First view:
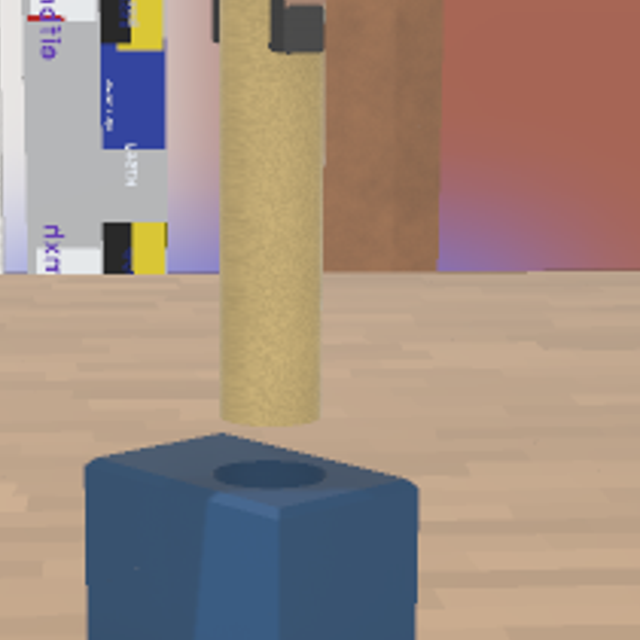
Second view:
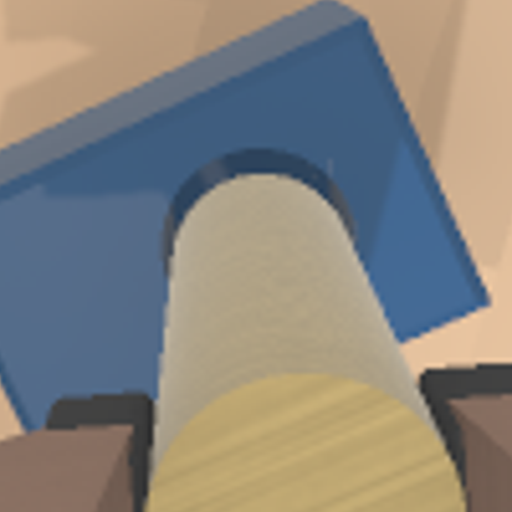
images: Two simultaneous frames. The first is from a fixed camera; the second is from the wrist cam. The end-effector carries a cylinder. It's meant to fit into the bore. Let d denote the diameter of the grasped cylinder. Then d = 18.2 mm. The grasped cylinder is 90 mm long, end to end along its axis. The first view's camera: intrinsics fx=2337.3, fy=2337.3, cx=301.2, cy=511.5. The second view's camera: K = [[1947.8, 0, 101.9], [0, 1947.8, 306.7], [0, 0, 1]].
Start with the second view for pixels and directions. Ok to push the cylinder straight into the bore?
Yes. It's lined up and straight, so guide it straight in.
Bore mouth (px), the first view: (269, 474)
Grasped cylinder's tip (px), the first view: (270, 415)
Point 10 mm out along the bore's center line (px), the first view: (270, 419)
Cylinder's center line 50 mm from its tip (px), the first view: (271, 131)
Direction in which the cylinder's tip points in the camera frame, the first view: [-0.01, 0.97, 0.25]
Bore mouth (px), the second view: (258, 245)
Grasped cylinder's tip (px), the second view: (261, 262)
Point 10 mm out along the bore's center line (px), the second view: (261, 261)
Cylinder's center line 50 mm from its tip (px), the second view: (279, 370)
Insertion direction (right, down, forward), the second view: [0.05, -0.19, 0.98]
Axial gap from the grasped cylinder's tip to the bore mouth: 10.7 mm
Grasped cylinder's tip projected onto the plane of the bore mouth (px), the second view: (258, 245)
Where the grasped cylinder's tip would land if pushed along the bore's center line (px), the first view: (269, 474)
